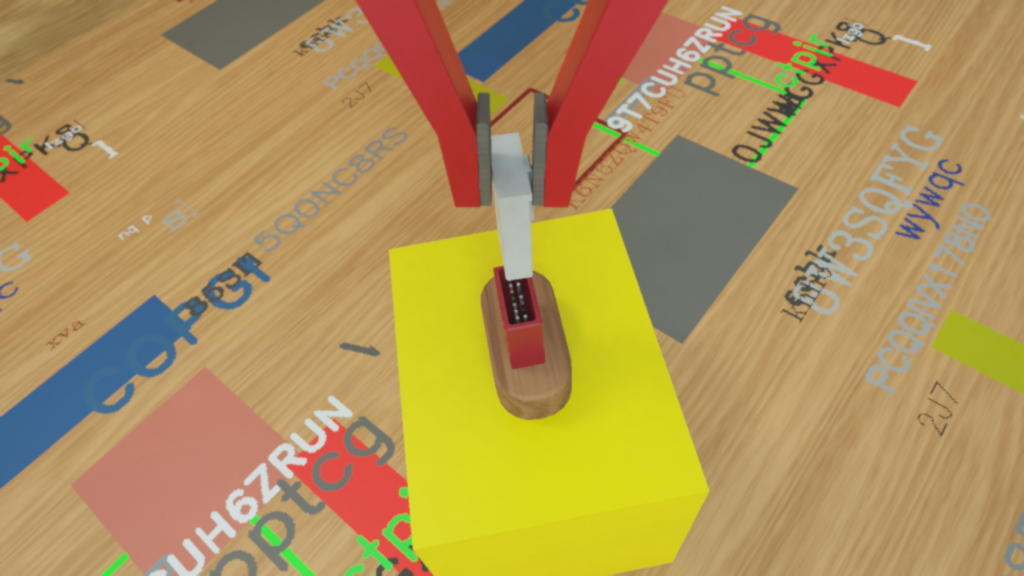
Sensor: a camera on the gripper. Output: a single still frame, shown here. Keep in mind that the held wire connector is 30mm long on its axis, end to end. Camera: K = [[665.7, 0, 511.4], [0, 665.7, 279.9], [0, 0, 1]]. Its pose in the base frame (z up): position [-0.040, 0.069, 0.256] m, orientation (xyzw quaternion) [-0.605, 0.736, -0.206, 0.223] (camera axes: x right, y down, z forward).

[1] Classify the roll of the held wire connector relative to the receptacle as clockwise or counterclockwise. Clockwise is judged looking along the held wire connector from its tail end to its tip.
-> clockwise
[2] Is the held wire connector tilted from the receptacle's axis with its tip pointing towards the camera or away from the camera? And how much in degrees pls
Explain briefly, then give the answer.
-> If it were straight, the held wire connector would be seen about 38° from end-on
It's seen about 38° from end-on
Its tail end leans 38 - 38 = 0°
So: 0 deg
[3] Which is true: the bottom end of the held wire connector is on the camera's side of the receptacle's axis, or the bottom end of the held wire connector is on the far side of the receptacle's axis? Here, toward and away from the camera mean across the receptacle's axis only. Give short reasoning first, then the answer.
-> Tip at [514, 251], receptacle at [516, 294]
Gap along the axis ≈ 9.7 mm
Pushed straight in, it lands at [517, 274]
Its miss has a component of 19.6 px away from the camera
Scale that way ≈ 3.2 px/mm
Offset = 19.6 / 3.2 = 6.1 mm
So: far side
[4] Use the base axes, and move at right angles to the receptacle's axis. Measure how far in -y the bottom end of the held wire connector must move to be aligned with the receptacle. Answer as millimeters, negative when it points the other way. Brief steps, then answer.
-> Move right ≈ -0.8 mm, along [-0.07, -1.00, 0.00]
Move away from the camera ≈ -6.1 mm, along [1.00, -0.07, 0.00]
y: -0.8 × -1.0 + -6.1 × -0.07 = 1.2 mm
So: -1.2
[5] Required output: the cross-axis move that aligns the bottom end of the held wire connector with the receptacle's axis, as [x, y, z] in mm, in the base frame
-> [-6.0, 1.3, 0.0]
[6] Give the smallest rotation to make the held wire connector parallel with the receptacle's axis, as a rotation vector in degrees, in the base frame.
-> [-2, 0, 0]
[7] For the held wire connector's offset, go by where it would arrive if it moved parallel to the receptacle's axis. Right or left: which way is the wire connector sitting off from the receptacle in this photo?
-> right
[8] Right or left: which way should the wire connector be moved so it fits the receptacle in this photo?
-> left
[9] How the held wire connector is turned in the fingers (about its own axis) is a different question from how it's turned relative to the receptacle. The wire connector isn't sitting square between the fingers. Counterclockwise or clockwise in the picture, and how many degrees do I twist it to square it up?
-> Clockwise, 8°
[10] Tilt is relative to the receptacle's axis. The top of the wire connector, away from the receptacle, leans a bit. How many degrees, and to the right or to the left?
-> 2° to the right
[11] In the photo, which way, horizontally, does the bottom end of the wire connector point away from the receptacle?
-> Left
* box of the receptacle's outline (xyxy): [498, 264, 536, 325]
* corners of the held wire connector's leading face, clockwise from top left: [497, 227], [522, 223], [533, 277], [506, 281]
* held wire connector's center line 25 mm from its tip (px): [509, 180]
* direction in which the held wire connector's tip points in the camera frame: [0.05, 0.58, 0.82]
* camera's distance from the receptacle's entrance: 16.9 cm
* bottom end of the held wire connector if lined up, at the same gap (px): [513, 271]
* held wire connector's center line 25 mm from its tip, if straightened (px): [505, 181]
